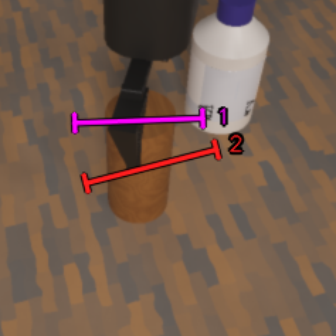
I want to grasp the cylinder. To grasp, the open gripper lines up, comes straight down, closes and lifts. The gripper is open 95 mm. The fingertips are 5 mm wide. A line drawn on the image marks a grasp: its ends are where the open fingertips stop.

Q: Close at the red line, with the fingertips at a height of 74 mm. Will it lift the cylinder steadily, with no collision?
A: No.
